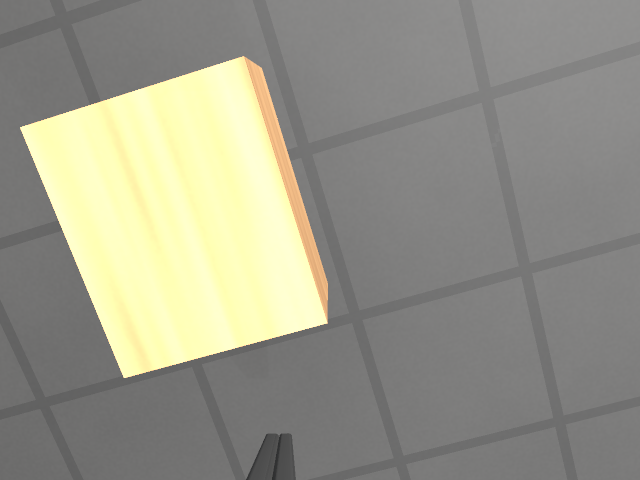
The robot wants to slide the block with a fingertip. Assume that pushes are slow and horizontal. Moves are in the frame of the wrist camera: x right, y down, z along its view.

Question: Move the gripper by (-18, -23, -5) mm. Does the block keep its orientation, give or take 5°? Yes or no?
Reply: No

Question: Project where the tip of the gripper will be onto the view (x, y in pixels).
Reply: (168, 326)

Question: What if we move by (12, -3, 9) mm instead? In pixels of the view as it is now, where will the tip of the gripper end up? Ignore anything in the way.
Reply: (344, 417)

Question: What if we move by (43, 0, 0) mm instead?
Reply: (521, 452)
